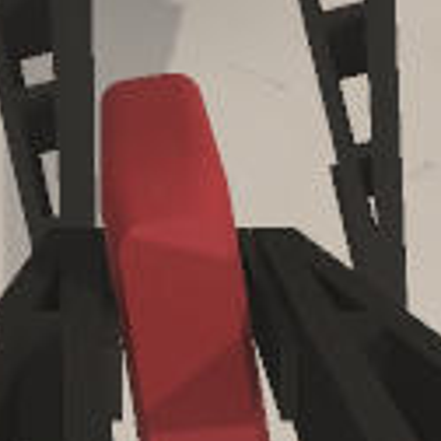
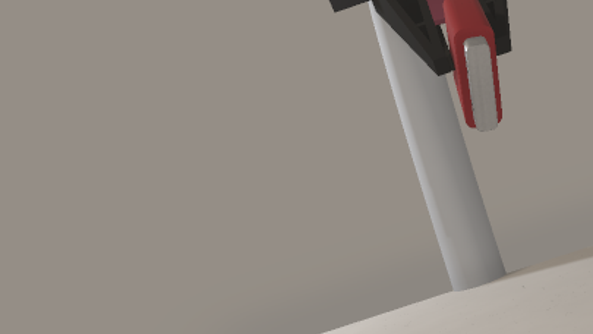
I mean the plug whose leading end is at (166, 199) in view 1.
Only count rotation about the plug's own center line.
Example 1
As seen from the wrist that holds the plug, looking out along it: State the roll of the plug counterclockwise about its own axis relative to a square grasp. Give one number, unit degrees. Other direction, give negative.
9

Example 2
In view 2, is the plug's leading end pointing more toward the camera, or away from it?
toward

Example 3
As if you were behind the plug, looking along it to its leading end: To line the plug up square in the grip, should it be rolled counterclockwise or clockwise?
clockwise

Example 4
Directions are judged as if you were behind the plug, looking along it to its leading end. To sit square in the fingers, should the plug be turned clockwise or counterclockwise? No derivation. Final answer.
clockwise

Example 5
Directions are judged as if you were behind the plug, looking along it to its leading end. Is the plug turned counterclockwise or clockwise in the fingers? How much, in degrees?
9° counterclockwise
